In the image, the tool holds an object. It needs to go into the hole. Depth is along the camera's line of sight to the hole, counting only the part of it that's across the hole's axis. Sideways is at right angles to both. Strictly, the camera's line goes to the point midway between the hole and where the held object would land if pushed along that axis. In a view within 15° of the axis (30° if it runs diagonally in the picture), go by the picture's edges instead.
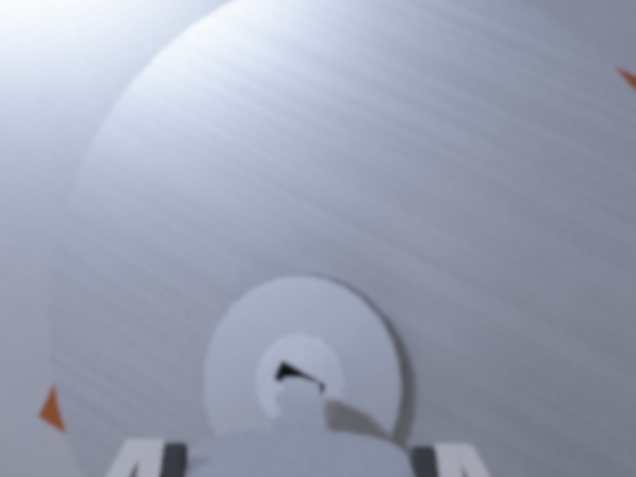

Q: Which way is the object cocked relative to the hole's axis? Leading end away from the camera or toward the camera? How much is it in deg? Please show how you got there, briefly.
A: Leading end at (292, 386)
30 mm back along its center line: (297, 459)
If it were straight, that would be at (222, 420)
The difference has a component of 52.1 px toward the camera
At about 8.96 px/mm, that's 52.1 / 8.96 = 5.8 mm
Its rear end leans asin(5.8 / 30) = 11° that way, so its leading end points away from the camera
So: Away, 11°
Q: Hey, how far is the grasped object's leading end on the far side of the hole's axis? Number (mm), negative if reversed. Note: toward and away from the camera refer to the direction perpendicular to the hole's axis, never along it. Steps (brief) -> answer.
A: Leading end at (292, 386), hole at (299, 381)
Gap along the axis ≈ 6.3 mm
Pushed straight in, it lands at (303, 381)
Its miss has a component of 4.1 px toward the camera
Scale that way ≈ 6.91 px/mm
Offset = 4.1 / 6.91 = 0.6 mm
So: -0.6
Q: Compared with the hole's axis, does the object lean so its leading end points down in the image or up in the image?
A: Up
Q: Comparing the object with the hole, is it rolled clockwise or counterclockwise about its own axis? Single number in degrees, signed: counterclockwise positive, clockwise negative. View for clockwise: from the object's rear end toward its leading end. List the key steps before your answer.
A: Across its leading end, its midline runs from (284, 386) to (300, 386)
Matched to the hole, that would run from (285, 383) to (299, 390)
So it's rolled about 24° counterclockwise
So: 24
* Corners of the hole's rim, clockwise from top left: (282, 359), (326, 385), (317, 404), (273, 378)
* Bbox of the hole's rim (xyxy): [273, 359, 326, 404]
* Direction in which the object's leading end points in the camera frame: [-0.04, 0.14, 0.99]
